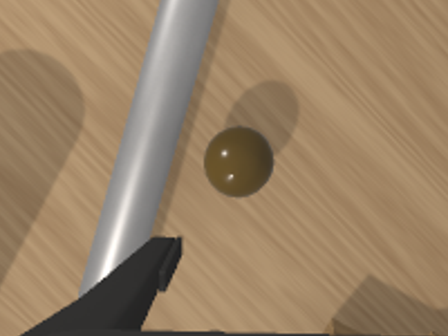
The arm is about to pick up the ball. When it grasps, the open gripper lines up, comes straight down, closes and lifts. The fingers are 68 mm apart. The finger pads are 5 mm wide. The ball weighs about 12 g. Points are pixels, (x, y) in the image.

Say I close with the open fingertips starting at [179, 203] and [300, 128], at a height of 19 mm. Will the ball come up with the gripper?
Yes.
